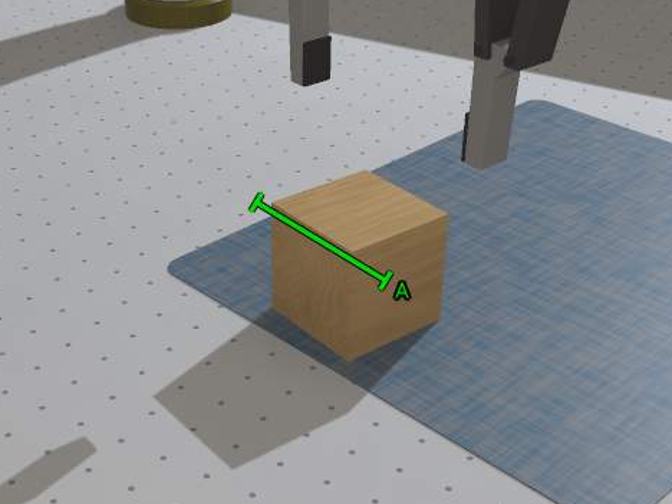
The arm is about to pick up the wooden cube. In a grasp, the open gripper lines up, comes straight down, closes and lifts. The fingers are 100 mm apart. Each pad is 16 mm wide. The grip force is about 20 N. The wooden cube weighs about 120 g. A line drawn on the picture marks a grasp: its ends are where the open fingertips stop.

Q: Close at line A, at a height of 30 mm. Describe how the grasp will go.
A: A finger hits the wooden cube on the way in.
